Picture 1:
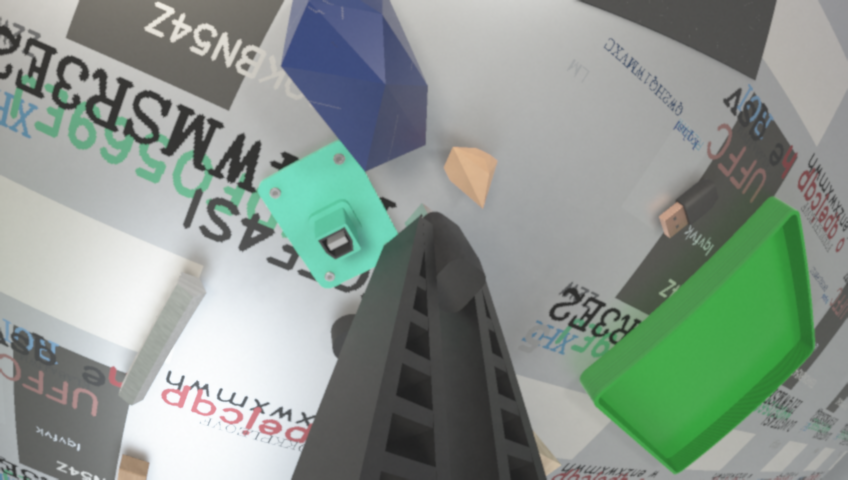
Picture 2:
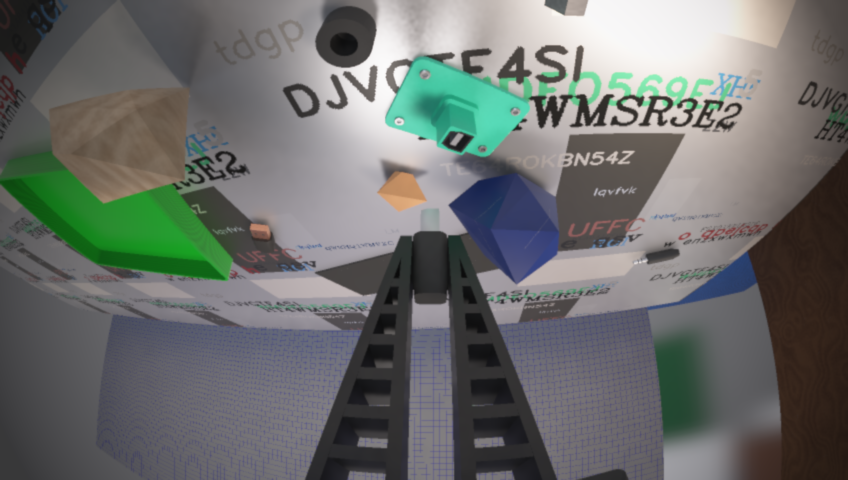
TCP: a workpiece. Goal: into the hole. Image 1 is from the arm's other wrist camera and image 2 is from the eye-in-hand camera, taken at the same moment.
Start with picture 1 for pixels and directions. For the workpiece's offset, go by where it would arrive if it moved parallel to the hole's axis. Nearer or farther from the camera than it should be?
nearer

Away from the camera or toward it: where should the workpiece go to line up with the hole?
Away from it

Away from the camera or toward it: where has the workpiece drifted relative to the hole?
Toward it

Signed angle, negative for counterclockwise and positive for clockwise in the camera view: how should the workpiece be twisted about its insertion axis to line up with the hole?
25°

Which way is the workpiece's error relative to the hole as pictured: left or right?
Right

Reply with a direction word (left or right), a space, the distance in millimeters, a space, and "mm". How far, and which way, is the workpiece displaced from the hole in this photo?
right 27.4 mm
